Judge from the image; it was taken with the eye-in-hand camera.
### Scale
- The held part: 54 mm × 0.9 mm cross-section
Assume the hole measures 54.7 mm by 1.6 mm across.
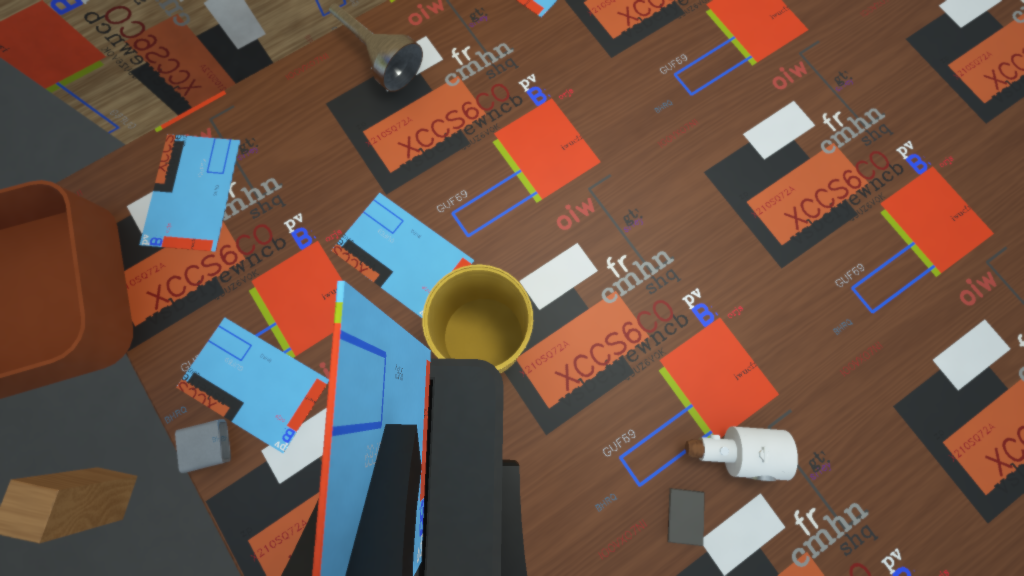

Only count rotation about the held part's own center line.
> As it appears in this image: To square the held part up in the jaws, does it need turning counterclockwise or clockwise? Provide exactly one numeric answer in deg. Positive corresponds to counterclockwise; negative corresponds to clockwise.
0
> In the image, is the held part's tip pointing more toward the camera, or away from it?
away
